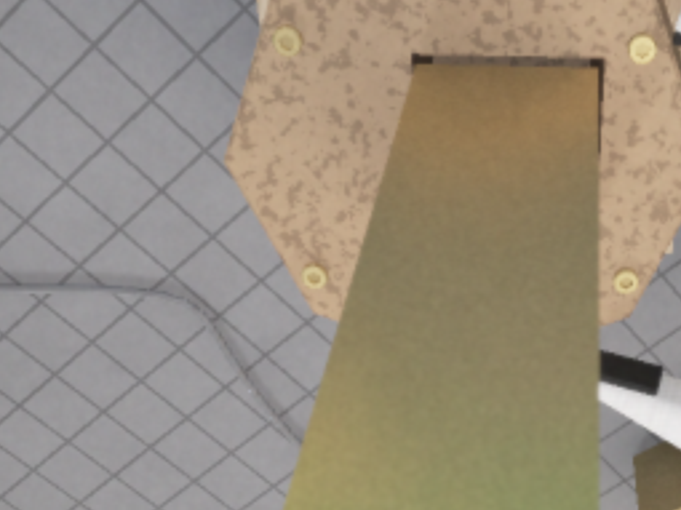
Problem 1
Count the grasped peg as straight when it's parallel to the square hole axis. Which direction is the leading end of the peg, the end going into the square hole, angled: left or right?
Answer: right
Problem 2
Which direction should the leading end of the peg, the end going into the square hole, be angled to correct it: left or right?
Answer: left
